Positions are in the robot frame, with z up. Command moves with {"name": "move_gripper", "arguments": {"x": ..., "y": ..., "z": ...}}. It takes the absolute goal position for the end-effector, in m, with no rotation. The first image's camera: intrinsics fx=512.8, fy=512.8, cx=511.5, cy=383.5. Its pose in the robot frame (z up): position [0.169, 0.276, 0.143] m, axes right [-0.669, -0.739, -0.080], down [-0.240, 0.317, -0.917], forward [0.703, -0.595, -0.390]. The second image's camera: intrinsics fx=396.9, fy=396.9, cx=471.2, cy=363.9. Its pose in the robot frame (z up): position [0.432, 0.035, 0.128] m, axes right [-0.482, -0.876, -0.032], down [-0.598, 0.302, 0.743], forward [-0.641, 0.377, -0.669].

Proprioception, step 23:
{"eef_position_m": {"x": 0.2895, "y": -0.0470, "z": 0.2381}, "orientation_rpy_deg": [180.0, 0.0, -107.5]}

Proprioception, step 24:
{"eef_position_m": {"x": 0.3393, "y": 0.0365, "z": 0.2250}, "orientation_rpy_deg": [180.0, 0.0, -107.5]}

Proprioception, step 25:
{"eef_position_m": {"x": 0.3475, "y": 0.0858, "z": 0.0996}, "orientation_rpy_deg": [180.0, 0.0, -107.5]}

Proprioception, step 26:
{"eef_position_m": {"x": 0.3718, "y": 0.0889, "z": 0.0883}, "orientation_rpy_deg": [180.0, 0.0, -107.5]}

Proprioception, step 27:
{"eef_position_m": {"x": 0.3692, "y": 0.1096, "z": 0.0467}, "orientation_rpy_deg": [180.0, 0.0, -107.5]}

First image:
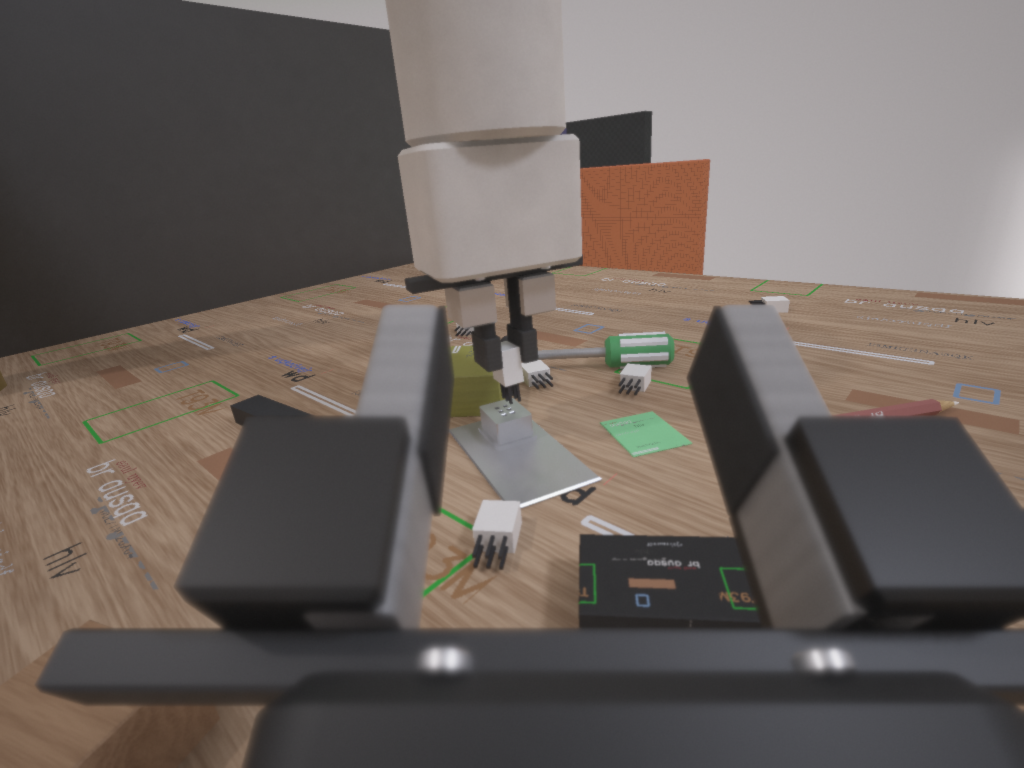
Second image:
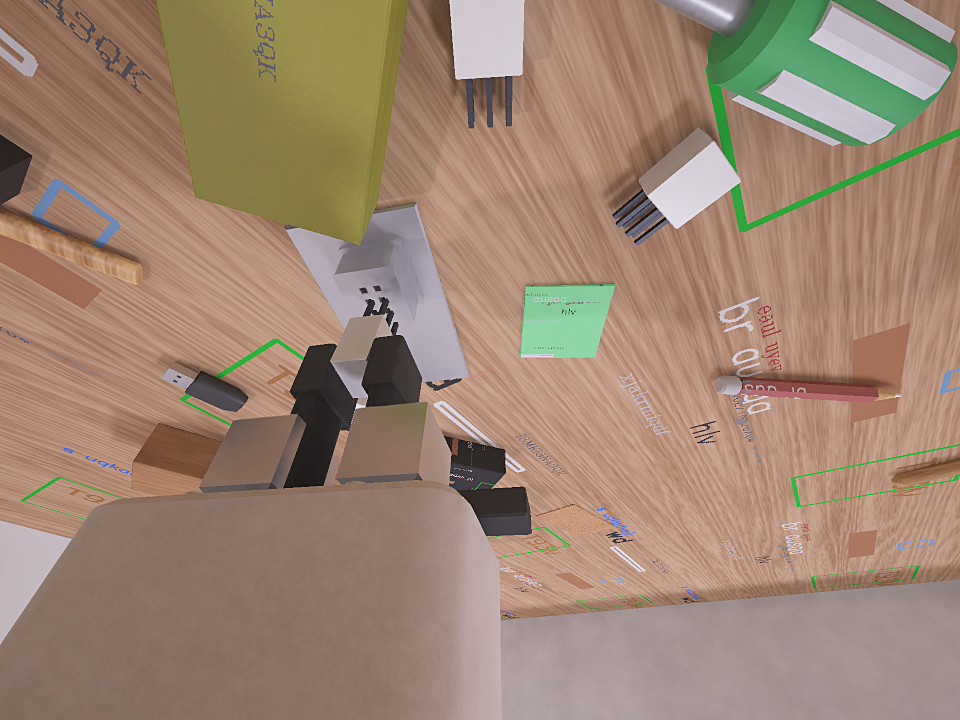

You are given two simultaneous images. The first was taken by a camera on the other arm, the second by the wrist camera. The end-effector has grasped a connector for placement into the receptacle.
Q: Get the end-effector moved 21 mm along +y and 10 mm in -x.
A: {"name": "move_gripper", "arguments": {"x": 0.3592, "y": 0.1306, "z": 0.0467}}

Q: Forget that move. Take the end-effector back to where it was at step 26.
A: {"name": "move_gripper", "arguments": {"x": 0.3718, "y": 0.0889, "z": 0.0883}}

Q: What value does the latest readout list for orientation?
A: [180.0, 0.0, -107.5]
